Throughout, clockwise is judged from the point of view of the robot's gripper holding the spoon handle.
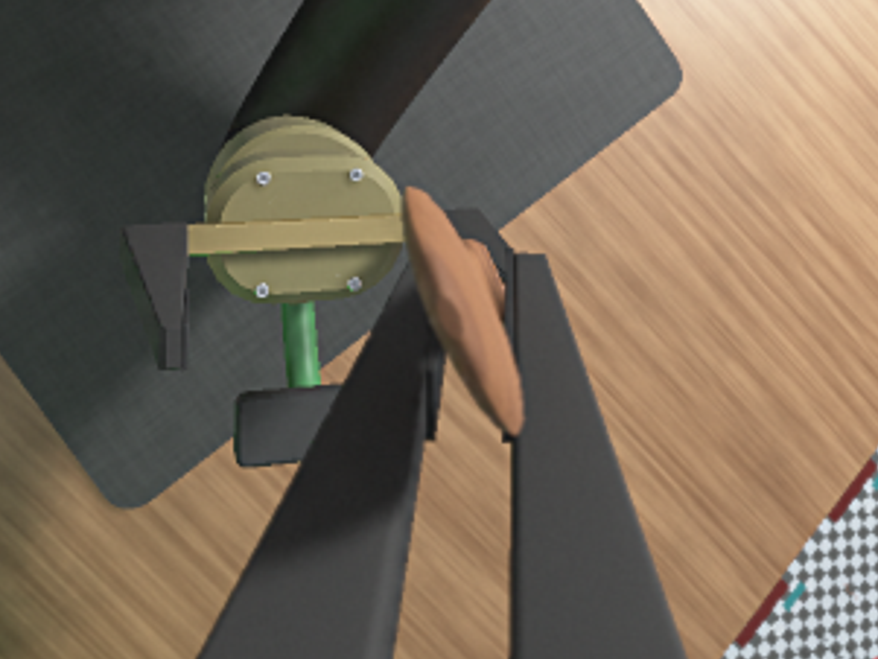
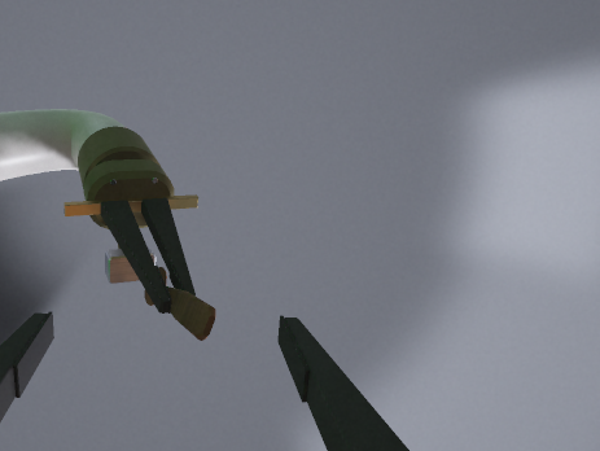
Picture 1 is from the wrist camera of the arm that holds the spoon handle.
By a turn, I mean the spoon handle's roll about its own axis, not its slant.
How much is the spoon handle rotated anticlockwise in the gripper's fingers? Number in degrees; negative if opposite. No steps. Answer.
26
